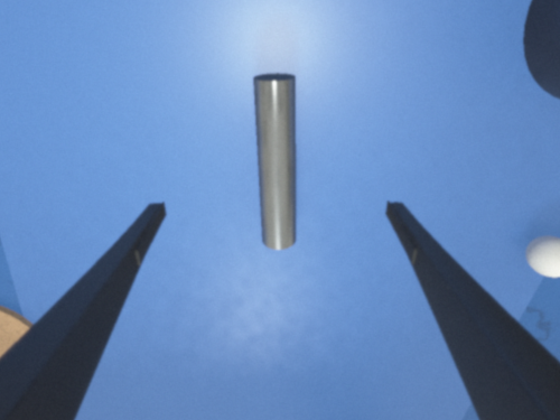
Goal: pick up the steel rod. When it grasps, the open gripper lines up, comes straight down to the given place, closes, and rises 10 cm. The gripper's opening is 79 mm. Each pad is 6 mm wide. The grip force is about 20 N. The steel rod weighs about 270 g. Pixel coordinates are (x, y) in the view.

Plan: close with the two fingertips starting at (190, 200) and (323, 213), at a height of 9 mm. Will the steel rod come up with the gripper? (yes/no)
yes
